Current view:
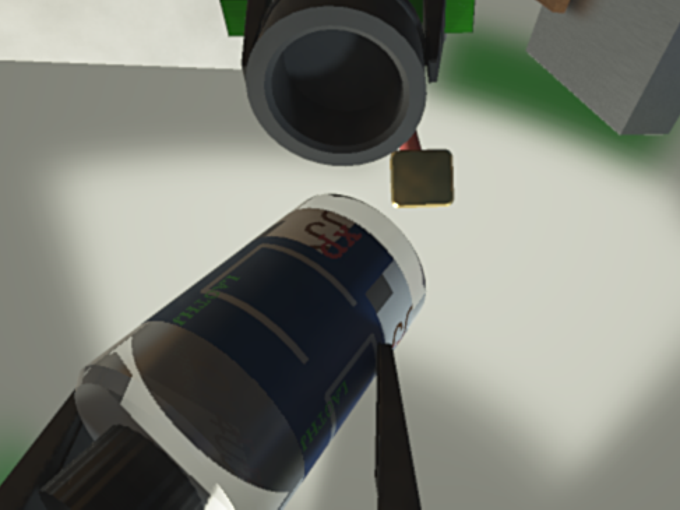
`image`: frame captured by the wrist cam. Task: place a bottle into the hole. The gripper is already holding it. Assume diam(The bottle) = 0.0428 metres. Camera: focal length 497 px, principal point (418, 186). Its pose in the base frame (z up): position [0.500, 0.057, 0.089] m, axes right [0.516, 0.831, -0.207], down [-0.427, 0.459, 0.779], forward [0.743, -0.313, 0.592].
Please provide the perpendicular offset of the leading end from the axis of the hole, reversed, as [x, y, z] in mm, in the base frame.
[-7.1, -9.3, -16.4]
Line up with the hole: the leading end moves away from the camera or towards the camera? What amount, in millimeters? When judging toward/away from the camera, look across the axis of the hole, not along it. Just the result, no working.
16.8 mm towards
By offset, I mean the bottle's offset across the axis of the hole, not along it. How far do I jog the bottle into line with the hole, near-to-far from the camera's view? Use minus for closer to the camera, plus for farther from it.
-16.8 mm
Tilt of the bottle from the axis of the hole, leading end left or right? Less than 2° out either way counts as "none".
right
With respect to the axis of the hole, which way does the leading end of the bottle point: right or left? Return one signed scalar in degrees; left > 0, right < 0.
-30
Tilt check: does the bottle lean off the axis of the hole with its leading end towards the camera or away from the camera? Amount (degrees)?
4° away
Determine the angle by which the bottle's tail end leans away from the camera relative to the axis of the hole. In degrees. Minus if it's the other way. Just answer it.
-4
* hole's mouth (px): (337, 95)
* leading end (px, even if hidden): (358, 260)
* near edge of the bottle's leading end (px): (368, 205)
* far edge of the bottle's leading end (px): (349, 307)
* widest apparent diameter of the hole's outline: 134 px
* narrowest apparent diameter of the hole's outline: 115 px
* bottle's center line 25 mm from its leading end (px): (299, 321)
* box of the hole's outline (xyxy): [270, 32, 403, 149]
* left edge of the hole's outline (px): (270, 86)
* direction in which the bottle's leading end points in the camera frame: [0.45, -0.45, 0.78]
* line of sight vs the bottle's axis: 50°
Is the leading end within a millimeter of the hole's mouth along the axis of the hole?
no
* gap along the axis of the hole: 56.7 mm
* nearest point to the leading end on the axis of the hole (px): (319, 210)
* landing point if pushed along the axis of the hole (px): (365, 140)
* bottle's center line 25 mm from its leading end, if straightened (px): (352, 342)
